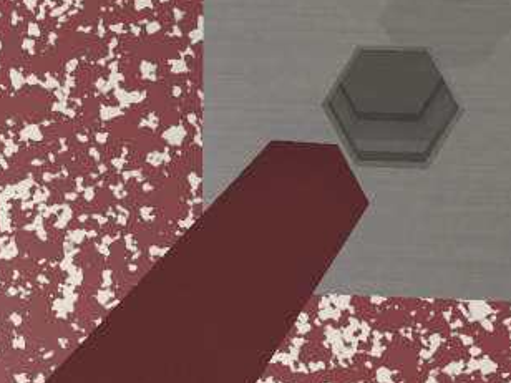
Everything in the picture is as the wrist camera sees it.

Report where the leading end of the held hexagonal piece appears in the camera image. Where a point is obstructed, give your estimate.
(304, 197)
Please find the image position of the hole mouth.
(393, 107)
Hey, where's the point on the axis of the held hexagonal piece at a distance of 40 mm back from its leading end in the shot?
(195, 339)
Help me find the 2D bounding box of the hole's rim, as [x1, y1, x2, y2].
[330, 50, 456, 163]
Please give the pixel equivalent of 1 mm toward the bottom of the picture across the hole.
10.2
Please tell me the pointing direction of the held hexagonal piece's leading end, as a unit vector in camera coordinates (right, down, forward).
[0.28, -0.11, 0.95]
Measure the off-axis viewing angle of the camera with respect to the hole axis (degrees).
13°
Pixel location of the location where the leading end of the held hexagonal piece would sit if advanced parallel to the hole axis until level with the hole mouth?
(309, 143)
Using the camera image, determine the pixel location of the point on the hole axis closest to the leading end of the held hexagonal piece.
(397, 157)
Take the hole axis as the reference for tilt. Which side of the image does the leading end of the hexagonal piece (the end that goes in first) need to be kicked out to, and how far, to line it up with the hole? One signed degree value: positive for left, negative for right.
9°
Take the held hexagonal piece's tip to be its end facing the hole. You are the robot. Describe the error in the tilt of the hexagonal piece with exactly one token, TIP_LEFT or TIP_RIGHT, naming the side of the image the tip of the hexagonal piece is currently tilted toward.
TIP_RIGHT
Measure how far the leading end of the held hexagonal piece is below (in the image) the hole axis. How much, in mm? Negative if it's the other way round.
3.8
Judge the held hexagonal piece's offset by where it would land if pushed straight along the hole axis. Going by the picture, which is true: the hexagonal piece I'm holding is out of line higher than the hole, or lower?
lower
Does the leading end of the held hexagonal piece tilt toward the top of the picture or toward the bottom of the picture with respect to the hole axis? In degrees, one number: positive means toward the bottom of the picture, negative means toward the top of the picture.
1
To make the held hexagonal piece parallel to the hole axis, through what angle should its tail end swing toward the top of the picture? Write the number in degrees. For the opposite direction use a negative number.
-1
